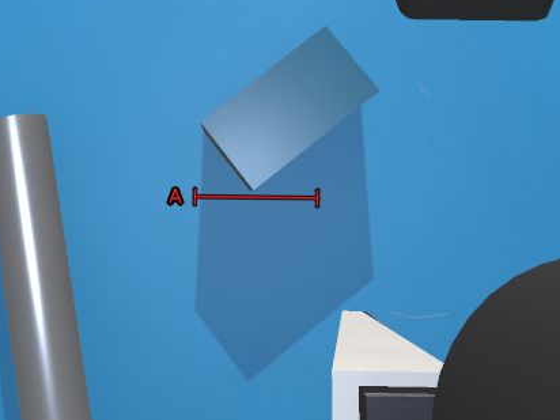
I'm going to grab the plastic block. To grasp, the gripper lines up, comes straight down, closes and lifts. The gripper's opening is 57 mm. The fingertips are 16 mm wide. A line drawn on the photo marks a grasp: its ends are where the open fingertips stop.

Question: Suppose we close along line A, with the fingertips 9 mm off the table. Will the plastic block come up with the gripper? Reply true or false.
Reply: false
